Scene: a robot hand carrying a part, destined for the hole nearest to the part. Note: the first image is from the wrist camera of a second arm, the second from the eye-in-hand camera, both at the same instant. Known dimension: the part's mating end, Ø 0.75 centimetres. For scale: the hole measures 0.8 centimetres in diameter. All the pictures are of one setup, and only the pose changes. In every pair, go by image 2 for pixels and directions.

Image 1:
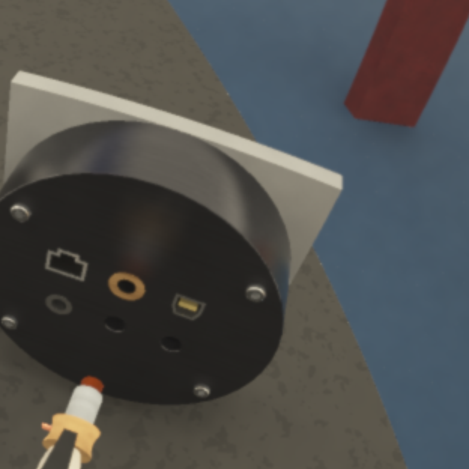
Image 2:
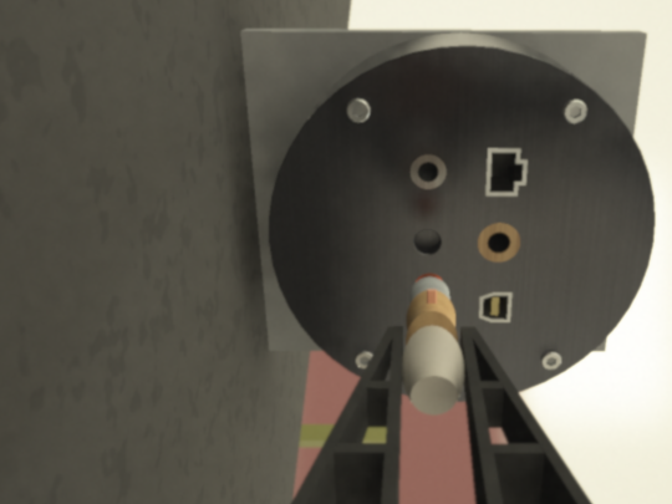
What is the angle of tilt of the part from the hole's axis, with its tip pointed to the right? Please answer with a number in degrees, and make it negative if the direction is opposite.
0
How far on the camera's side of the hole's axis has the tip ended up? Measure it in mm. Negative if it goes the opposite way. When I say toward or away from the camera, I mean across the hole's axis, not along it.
0.0
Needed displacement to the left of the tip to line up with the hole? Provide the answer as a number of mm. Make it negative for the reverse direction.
0.0
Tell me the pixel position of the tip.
[429, 285]
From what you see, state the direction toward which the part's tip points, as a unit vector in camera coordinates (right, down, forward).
[0.00, -0.37, 0.93]

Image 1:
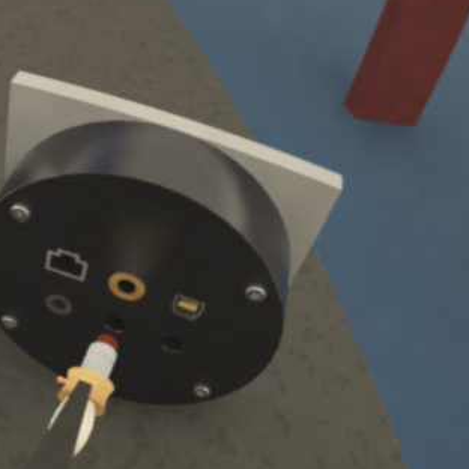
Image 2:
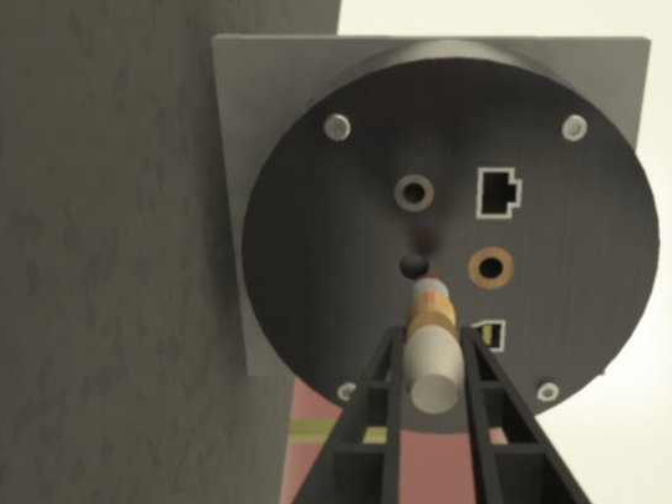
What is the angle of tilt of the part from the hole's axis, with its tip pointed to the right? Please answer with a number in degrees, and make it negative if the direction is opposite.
0
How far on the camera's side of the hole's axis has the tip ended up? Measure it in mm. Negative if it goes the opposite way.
0.1
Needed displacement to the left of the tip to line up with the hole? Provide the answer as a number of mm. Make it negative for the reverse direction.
3.8
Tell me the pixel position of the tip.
[428, 287]
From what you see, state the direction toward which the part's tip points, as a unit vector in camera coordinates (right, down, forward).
[-0.01, -0.36, 0.93]
